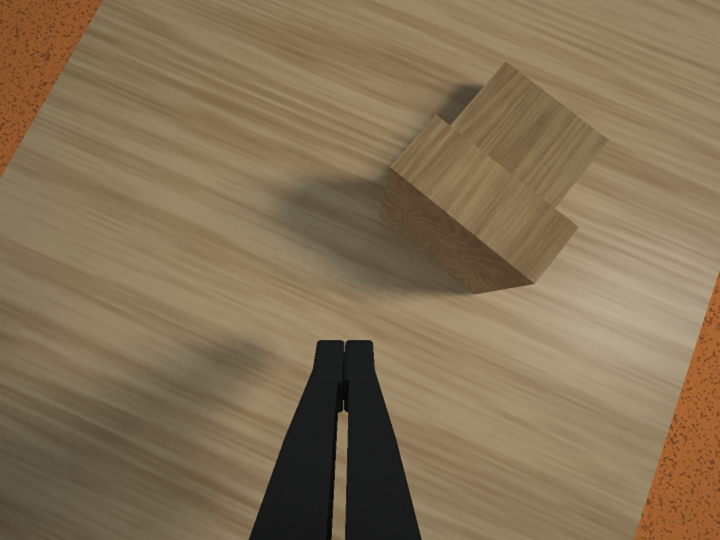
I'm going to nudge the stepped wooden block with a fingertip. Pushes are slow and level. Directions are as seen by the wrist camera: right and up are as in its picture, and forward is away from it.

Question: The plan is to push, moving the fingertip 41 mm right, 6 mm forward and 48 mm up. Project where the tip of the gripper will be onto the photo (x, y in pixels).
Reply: (475, 200)

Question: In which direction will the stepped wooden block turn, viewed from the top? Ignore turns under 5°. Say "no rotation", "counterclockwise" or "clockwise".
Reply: no rotation
